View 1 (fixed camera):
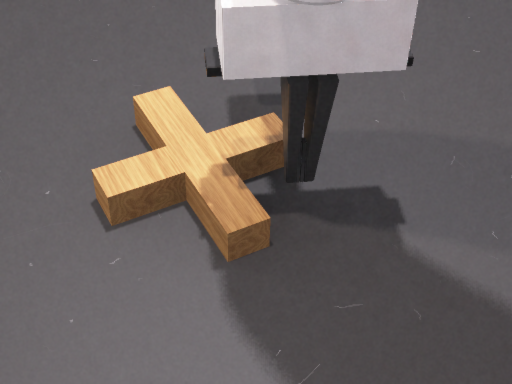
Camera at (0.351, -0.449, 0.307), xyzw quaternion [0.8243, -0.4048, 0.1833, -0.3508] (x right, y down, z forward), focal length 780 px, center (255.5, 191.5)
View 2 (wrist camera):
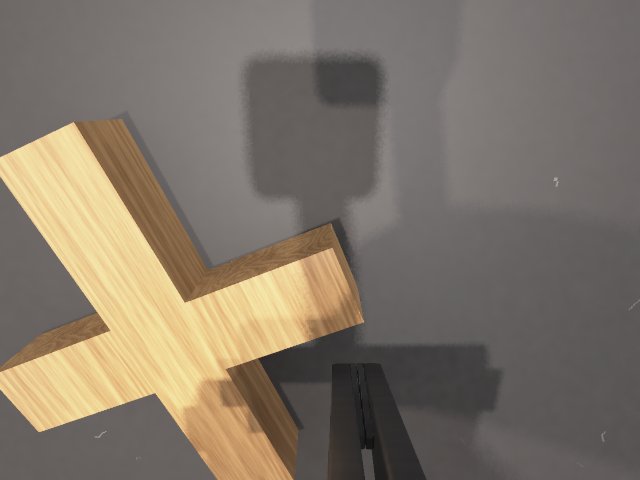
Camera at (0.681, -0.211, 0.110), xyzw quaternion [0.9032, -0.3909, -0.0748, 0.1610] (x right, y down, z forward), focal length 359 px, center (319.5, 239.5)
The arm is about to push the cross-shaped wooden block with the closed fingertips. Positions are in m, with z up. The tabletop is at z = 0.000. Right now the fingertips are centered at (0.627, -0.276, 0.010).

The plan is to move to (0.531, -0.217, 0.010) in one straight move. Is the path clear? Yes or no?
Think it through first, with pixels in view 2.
Path of the gripper's tip: (356, 367) to (59, 430)
Height above the table: 0.010 m to 0.010 m
After 0.025 m, a finger hits the cross-shaped wooden block at (255, 418).
Answer: No
